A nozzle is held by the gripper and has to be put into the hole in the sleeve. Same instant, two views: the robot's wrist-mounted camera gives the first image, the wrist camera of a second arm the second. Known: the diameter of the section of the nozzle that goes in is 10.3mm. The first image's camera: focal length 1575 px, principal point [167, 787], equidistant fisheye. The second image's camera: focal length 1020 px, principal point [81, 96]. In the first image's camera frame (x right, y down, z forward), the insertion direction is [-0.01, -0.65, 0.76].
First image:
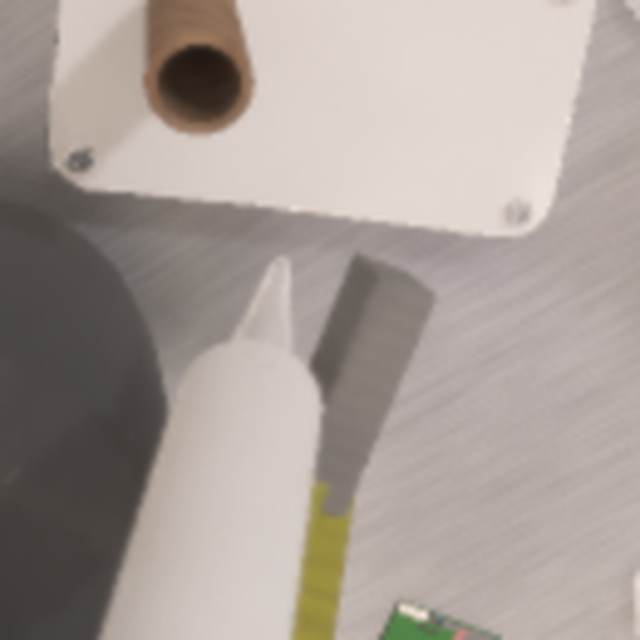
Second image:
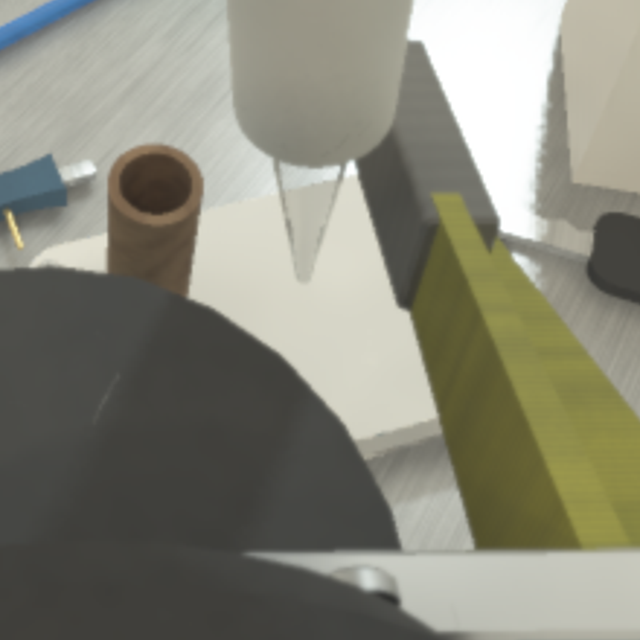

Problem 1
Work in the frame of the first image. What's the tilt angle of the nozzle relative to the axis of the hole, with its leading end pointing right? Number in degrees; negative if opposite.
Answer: 9

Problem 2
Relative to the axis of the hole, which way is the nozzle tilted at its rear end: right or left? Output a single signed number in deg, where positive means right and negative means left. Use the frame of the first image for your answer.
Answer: -9

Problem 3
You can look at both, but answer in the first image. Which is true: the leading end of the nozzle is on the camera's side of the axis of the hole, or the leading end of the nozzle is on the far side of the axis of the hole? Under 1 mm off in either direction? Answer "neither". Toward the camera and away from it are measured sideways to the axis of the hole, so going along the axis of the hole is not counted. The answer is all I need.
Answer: Far side

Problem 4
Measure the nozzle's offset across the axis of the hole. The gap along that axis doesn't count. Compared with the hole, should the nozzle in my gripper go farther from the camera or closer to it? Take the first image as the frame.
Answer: It should go closer to the camera.
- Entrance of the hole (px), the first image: [199, 83]
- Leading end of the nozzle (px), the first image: [281, 263]
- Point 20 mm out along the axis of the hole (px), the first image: [203, 125]
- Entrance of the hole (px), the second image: [155, 183]
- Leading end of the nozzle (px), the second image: [303, 277]
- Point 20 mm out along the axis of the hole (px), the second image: [161, 103]
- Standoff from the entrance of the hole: 4.8 mm
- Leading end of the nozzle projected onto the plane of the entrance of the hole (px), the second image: [298, 293]
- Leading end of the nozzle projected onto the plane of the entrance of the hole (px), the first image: [278, 251]
